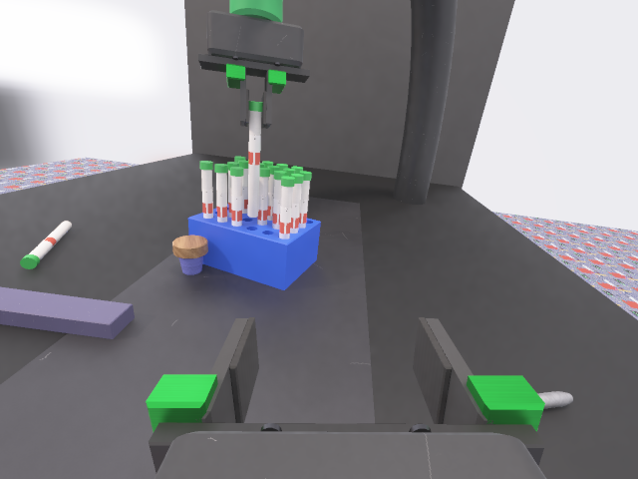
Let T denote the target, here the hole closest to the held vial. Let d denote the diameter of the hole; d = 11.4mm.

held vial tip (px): [253, 215]
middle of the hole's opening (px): [252, 228]
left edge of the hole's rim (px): [246, 228]
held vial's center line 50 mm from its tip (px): [254, 166]
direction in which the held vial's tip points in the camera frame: [-0.11, 0.90, 0.42]
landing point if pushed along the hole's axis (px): [252, 228]
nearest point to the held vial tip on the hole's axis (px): [252, 216]

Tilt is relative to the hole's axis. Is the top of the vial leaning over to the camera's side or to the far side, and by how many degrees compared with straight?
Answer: To the camera's side, 3 degrees.

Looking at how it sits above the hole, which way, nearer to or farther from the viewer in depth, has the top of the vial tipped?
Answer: Toward the viewer

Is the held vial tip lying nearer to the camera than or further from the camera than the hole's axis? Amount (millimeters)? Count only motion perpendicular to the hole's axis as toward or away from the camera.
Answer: Unclear from this view: somewhere between 3.0 mm nearer and 9.0 mm further. I'd look again from closer, or from another side.
